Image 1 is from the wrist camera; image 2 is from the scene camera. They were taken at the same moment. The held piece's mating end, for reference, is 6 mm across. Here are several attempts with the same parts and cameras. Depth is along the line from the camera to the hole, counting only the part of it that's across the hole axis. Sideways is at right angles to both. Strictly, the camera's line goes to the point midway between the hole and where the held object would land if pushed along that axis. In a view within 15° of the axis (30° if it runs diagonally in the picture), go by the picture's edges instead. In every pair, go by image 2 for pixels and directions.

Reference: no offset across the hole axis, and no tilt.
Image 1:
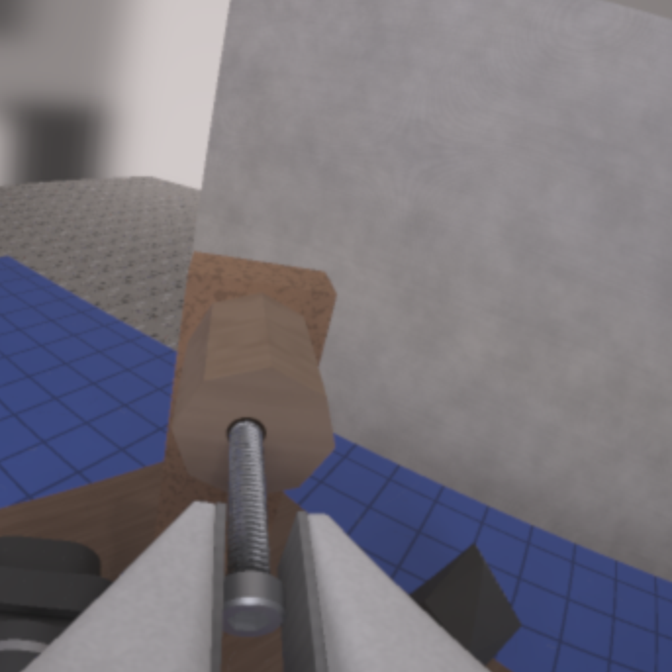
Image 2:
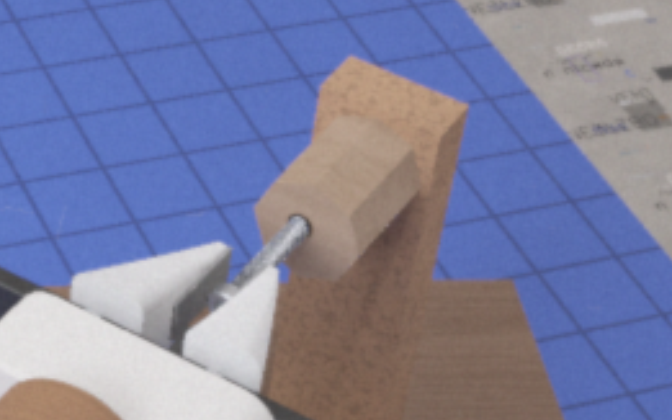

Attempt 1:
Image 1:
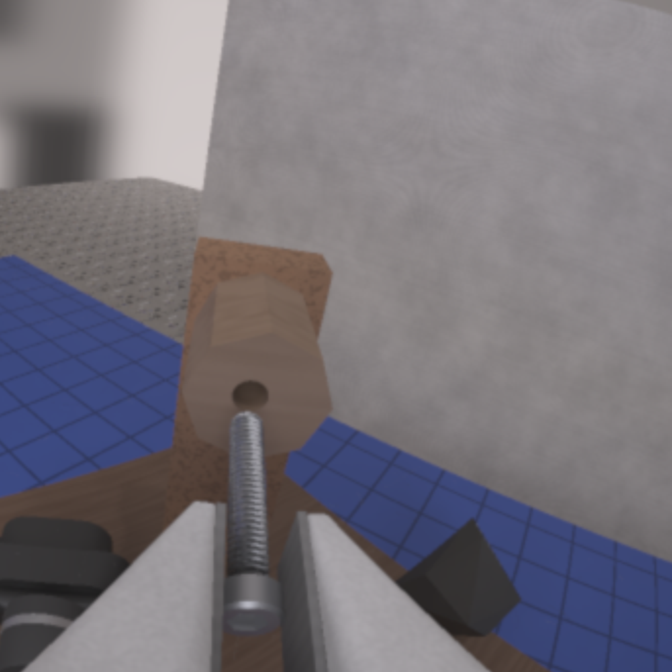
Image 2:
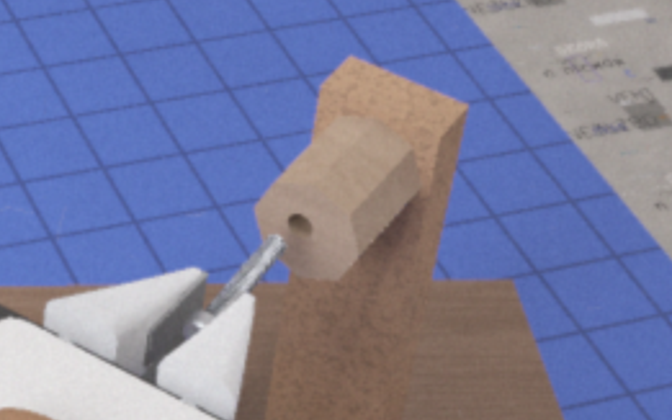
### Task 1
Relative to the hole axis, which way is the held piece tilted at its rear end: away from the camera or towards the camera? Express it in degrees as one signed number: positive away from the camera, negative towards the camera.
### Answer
3.8
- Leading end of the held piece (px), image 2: [277, 243]
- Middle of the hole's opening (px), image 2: [300, 225]
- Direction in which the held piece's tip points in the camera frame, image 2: [0.56, -0.54, 0.62]

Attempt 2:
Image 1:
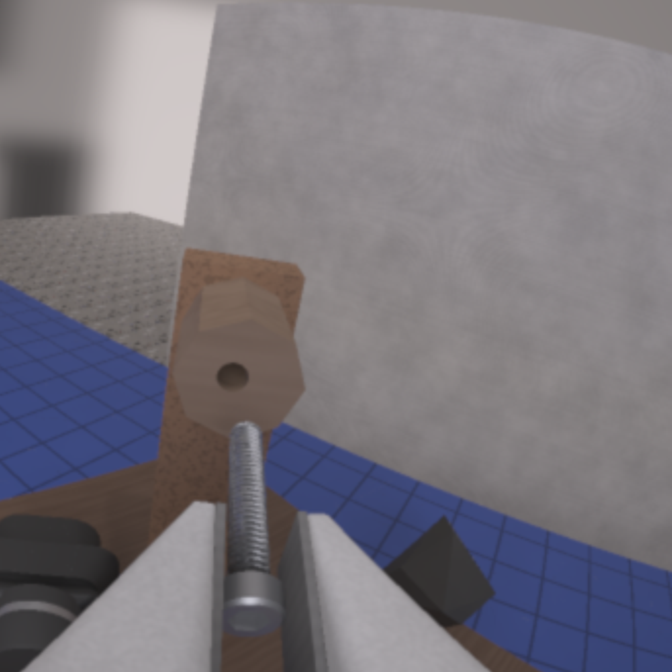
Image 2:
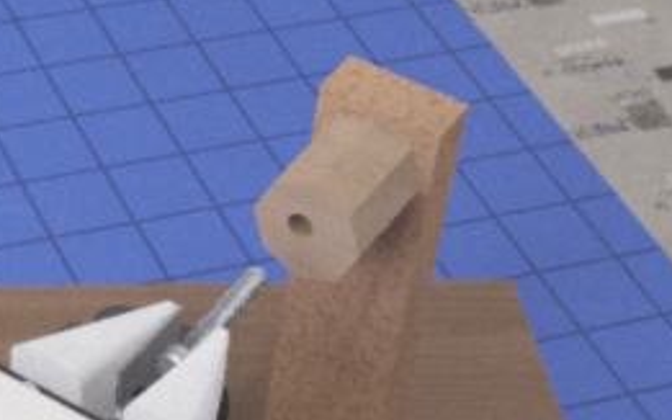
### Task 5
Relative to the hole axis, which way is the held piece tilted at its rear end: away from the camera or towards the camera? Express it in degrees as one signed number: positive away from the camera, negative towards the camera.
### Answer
4.6
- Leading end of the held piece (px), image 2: [258, 276]
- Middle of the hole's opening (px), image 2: [300, 225]
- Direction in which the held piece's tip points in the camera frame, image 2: [0.59, -0.53, 0.61]

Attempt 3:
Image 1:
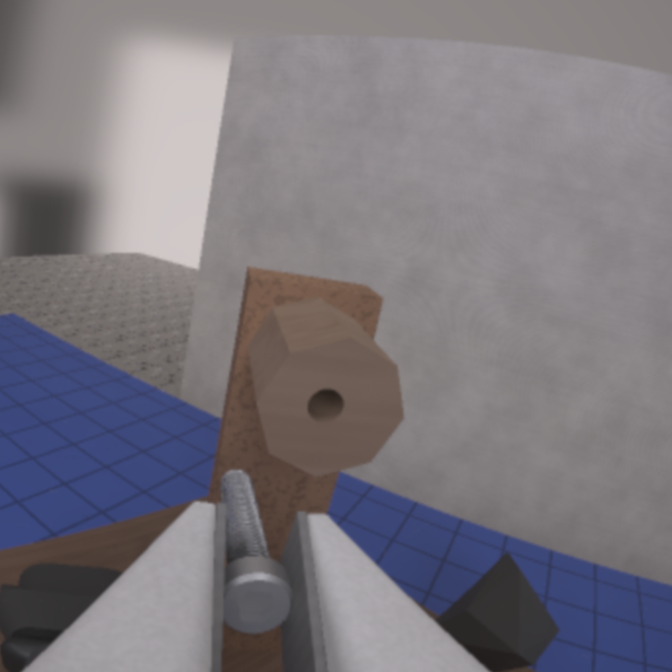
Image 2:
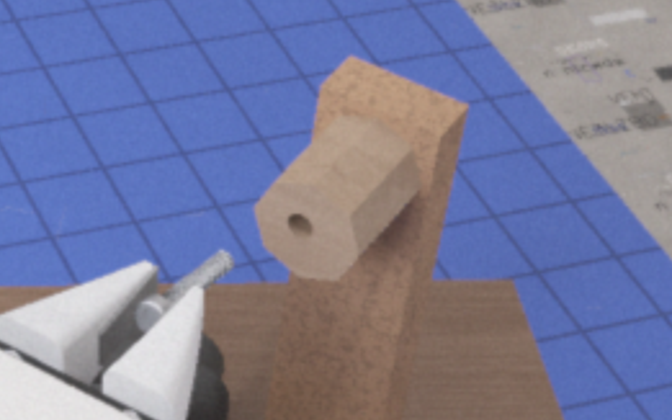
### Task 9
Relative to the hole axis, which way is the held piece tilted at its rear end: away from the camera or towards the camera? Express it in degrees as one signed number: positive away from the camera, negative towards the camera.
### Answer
-10.4
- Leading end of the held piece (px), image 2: [224, 261]
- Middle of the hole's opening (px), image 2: [300, 225]
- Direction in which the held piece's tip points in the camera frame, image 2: [0.54, -0.32, 0.78]

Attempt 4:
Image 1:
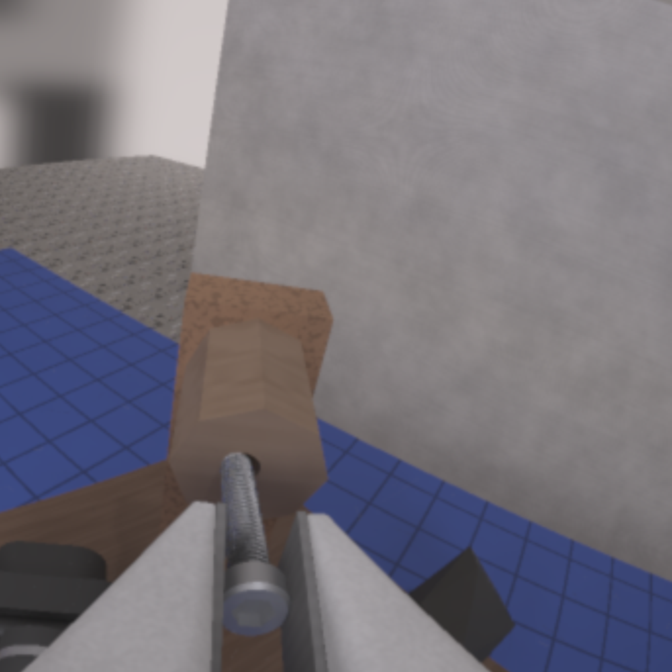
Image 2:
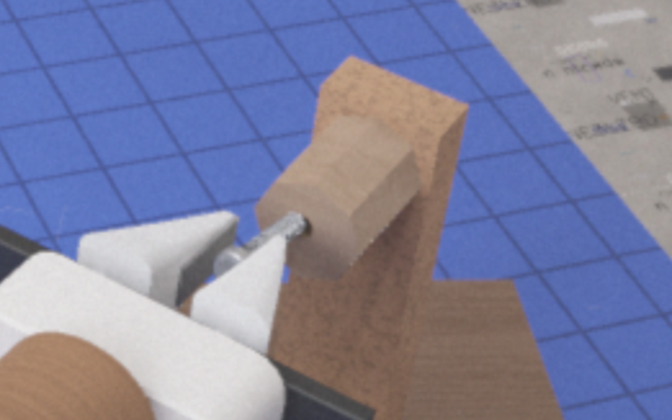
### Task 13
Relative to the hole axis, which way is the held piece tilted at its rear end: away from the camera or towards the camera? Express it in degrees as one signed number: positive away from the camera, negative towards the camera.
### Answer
-15.1
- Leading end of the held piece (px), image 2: [295, 223]
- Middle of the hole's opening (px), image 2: [300, 225]
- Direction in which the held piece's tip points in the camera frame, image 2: [0.51, -0.25, 0.82]
